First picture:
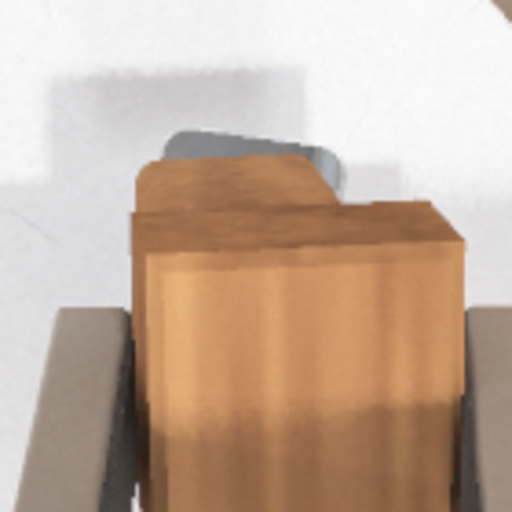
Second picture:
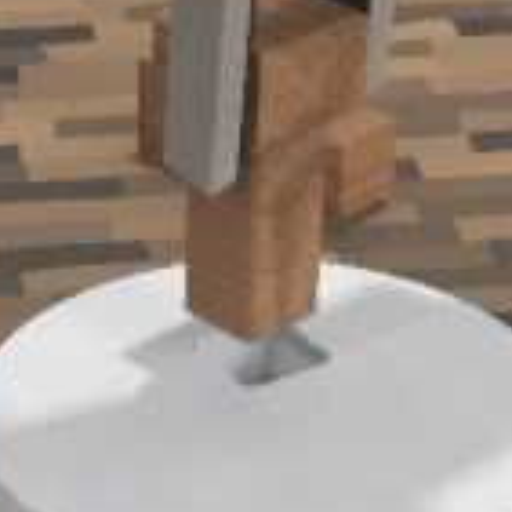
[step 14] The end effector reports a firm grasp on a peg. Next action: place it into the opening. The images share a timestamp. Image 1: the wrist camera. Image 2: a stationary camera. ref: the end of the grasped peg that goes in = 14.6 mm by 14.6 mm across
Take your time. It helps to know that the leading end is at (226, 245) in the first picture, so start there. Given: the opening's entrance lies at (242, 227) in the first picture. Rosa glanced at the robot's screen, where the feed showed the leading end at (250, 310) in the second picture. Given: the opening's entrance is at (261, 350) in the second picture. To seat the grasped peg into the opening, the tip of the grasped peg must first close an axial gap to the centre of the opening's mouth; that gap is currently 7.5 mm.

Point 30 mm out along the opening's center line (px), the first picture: (294, 317)
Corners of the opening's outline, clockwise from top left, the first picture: (167, 127), (346, 150), (316, 325), (139, 304)
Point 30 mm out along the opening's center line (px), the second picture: (269, 163)
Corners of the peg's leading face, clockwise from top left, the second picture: (178, 308), (251, 274), (322, 311), (249, 347)
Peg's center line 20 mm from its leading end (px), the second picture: (255, 184)
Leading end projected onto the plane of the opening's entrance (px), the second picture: (248, 355)
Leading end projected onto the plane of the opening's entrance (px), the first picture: (215, 225)
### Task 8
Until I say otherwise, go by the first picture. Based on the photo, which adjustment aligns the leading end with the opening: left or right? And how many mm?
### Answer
2.3 mm right
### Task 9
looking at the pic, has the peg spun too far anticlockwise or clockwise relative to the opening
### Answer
anticlockwise
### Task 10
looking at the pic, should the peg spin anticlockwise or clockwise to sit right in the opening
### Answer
clockwise
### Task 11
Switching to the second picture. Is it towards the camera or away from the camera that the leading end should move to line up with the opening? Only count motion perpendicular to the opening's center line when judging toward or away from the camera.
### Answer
Away
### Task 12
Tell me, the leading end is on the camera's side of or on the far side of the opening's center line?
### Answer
Camera's side
